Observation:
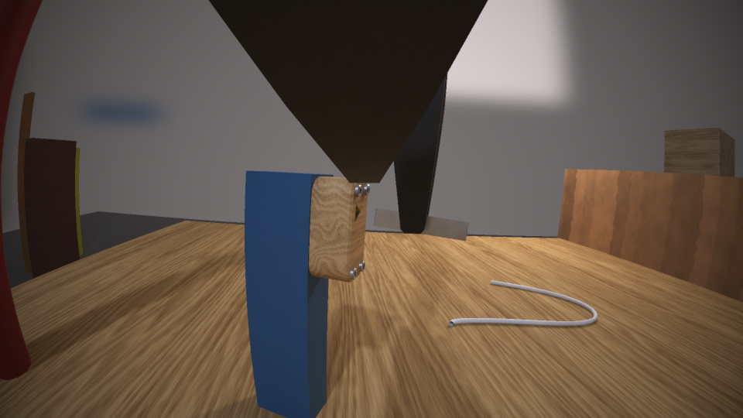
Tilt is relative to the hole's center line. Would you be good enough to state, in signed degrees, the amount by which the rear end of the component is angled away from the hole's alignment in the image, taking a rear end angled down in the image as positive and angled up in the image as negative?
+3.0°
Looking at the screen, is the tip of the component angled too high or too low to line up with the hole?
Too high
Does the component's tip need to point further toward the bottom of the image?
Yes
